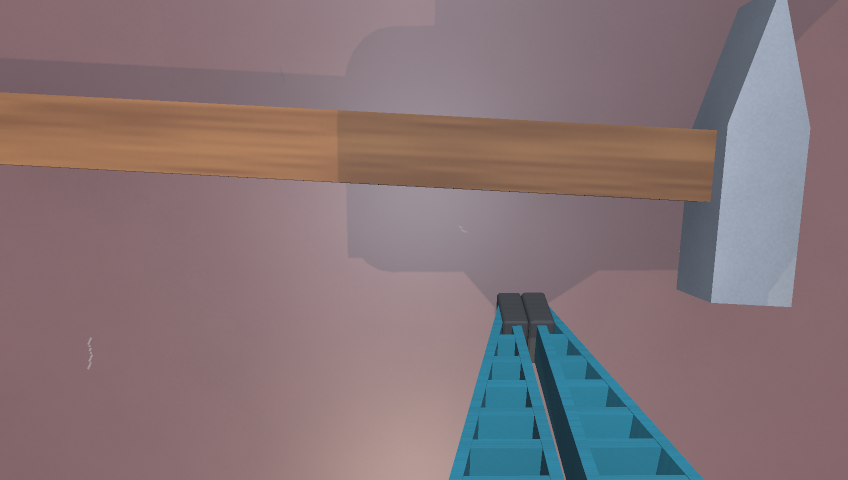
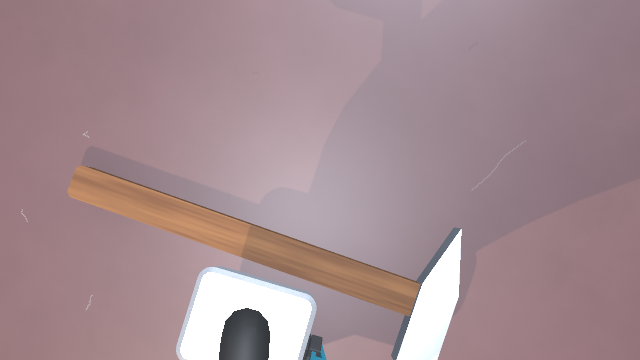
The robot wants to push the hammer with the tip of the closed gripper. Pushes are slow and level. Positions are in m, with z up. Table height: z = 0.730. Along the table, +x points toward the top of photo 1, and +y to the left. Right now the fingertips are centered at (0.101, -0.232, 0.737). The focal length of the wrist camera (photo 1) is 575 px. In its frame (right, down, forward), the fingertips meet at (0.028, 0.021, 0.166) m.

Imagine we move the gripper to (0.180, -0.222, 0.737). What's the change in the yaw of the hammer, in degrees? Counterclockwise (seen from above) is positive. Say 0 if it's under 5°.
-37
